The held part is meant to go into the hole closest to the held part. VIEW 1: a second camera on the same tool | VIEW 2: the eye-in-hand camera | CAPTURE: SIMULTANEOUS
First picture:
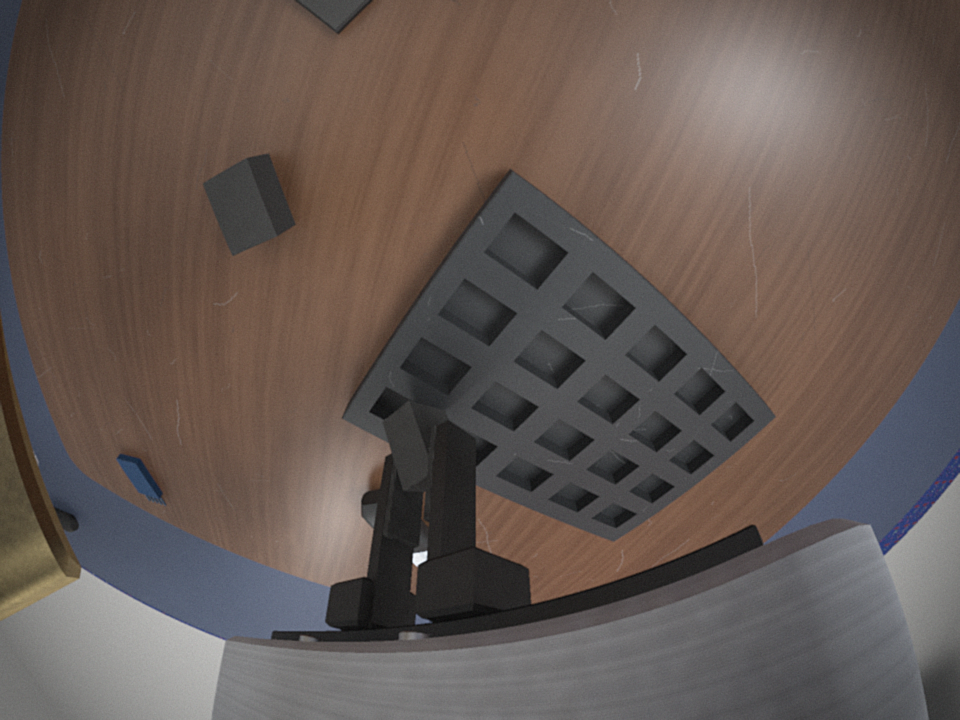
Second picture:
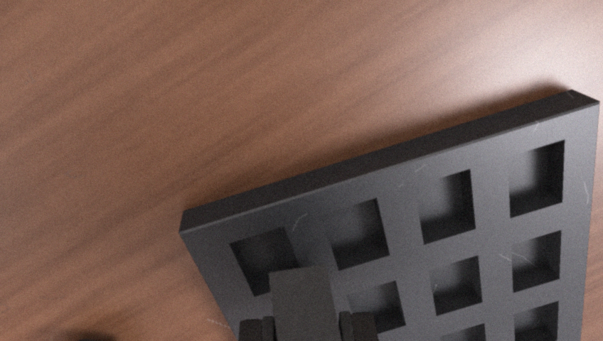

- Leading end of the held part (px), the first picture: (414, 415)
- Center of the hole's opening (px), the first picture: (400, 412)
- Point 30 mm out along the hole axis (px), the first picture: (380, 493)
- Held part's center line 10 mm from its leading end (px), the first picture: (425, 447)
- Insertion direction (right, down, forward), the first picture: [0.02, -0.54, 0.84]
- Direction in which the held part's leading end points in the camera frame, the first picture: [-0.36, -0.77, 0.53]
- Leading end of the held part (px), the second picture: (296, 279)
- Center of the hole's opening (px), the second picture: (268, 263)
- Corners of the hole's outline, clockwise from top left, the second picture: (228, 243), (284, 226), (305, 281), (254, 296)
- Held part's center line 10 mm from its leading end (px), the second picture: (304, 330)
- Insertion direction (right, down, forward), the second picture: [-0.13, -0.47, 0.87]
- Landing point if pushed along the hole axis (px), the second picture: (294, 265)
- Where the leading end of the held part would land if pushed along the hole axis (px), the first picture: (416, 406)

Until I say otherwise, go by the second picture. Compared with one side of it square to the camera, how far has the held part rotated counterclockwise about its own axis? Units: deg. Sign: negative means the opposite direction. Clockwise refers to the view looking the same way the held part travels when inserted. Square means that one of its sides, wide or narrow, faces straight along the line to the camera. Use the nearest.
-4

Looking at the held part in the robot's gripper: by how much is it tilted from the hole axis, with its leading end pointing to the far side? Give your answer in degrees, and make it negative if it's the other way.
-32

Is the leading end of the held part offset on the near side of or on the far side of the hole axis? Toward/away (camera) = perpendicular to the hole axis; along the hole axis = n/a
Far side

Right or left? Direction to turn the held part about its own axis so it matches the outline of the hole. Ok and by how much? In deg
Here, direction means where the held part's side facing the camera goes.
Left, 13°

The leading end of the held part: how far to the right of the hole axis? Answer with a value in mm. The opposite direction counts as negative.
5.2

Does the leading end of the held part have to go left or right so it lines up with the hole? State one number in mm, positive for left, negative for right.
5.2
